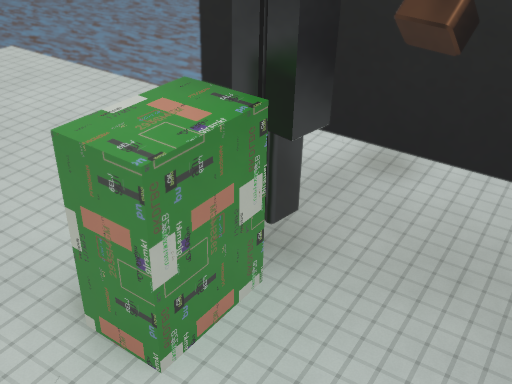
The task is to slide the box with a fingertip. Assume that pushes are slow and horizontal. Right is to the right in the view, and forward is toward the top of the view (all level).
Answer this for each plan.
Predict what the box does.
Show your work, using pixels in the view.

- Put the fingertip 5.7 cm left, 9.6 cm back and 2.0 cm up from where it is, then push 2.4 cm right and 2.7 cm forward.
Center of mass: (173, 217)
Path: (109, 322) to (191, 270)
Looking along the push, its line passes 2.4 cm right of the center of mass.
Pushing on the right turns it counterclockwise.
Answer: It slides, and turns counterclockwise by about 10° (seen from above).
